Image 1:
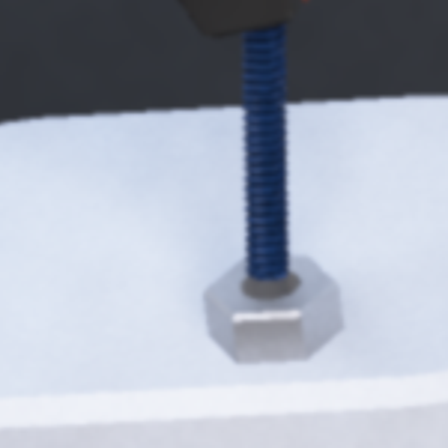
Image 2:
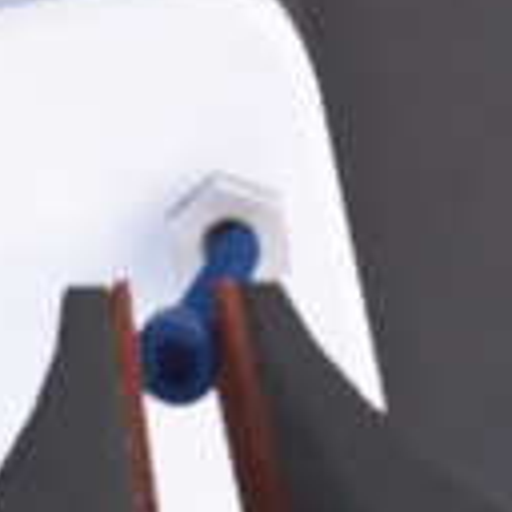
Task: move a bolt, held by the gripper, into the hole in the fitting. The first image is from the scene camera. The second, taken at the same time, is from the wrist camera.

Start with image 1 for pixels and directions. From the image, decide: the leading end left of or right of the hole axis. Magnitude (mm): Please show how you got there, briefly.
Leading end at (267, 273), hole at (270, 284)
Gap along the axis ≈ 1.6 mm
Pushed straight in, it lands at (269, 289)
Its miss has a component of 1.4 px left
Scale that way ≈ 11.38 px/mm
Offset = 1.4 / 11.38 = 0.1 mm
So: left, 0.1 mm
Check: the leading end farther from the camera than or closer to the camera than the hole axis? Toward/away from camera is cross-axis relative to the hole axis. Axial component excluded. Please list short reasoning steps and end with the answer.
Image 1: leading end at (267, 273), hole at (270, 284)
Image 2: leading end at (239, 251), hole at (230, 247)
Let g be the gap along the axis, d the offset away from image 1's camera, and s the offset to the right in image 1
s ≈ -0.1 mm
In image 1 it looks 0.9 mm out along the axis: 0.87 g + 0.5 d = 0.9
In image 2 it looks 0.8 mm across the axis (right is positive): -0.97 d - 0.26 s = 0.8
Solving: g = 1.5 mm, d = -0.8 mm
So: closer
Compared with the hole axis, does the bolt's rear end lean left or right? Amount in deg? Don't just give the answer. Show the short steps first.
Leading end at (267, 273)
20 mm back along its center line: (264, 56)
If it were straight, that would be at (243, 71)
The difference has a component of 22.3 px right
At about 11.7 px/mm, that's 22.3 / 11.7 = 1.9 mm
Its rear end leans asin(1.9 / 20) = 5° that way, so its leading end points left
So: right, 5°
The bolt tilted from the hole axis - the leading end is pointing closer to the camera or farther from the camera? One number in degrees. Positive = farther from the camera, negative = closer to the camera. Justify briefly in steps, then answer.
Leading end at (267, 273)
20 mm back along its center line: (264, 56)
If it were straight, that would be at (243, 71)
The difference has a component of 15.7 px farther from the camera
At about 5.3 px/mm, that's 15.7 / 5.3 = 3.0 mm
Its rear end leans asin(3.0 / 20) = 9° that way, so its leading end points closer to the camera
So: -9
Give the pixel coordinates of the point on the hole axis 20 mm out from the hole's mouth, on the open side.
(246, 83)
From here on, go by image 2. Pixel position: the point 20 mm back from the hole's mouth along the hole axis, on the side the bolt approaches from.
(235, 325)
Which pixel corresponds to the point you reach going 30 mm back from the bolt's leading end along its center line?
(175, 359)
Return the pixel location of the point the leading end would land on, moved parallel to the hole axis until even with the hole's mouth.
(239, 246)
